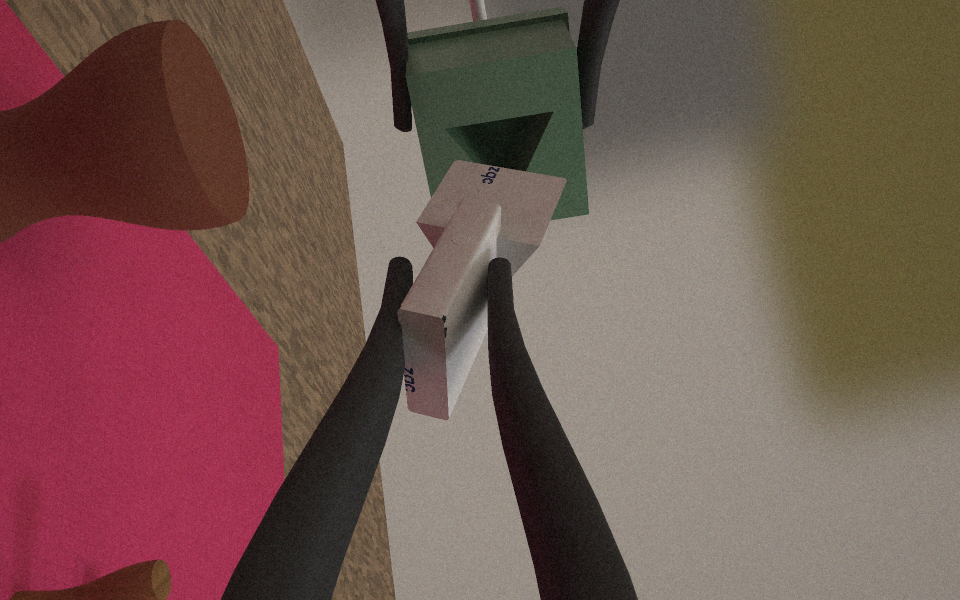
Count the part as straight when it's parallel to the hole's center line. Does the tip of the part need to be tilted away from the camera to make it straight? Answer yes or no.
yes

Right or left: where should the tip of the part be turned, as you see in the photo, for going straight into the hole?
left

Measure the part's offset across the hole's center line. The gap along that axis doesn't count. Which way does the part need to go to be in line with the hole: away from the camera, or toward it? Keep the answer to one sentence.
It needs to go toward the camera.

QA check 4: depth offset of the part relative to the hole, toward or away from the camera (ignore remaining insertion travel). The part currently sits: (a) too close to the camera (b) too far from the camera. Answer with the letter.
b

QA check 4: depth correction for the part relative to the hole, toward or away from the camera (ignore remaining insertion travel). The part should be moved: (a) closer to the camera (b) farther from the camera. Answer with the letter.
a

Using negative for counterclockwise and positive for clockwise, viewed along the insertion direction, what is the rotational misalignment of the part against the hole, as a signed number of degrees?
+9°

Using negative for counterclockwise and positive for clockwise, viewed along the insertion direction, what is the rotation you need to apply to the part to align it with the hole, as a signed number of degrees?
-9°

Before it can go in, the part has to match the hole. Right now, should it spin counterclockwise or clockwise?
counterclockwise
